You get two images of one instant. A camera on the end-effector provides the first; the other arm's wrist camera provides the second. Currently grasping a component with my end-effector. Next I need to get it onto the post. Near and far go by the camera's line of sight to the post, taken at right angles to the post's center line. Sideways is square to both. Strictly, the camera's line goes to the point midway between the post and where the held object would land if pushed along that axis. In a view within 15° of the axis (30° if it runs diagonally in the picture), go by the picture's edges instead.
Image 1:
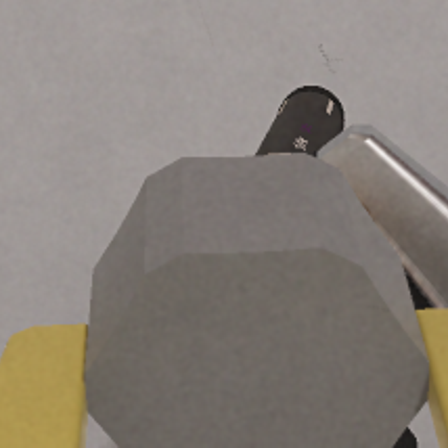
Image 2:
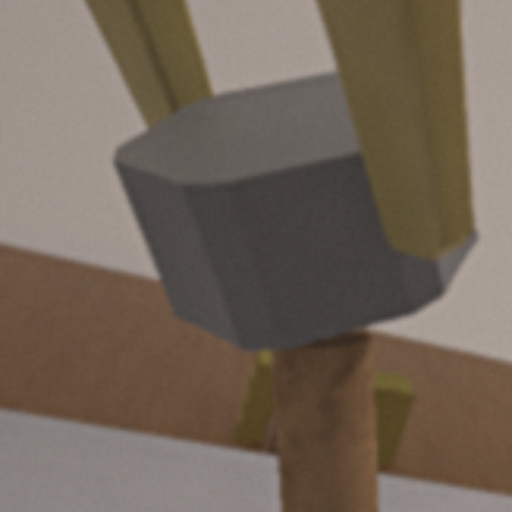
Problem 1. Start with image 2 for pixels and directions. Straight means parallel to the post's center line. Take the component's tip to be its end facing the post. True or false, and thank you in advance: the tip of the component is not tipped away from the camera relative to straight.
False
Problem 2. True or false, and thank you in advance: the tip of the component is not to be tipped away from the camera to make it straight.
True
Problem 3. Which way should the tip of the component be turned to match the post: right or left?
Left
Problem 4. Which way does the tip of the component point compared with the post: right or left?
Right
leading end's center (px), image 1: (246, 278)
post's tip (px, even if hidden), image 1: (251, 275)
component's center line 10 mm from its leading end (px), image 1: (253, 348)
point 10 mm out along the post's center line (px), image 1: (239, 305)
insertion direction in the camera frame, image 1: [0.17, -0.01, 0.99]
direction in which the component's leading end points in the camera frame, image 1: [0.01, -0.35, 0.94]
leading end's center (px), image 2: (333, 270)
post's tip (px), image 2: (321, 338)
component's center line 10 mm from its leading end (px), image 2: (303, 172)
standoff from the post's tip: 6.3 mm
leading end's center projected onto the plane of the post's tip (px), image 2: (336, 336)
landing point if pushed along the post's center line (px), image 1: (253, 260)
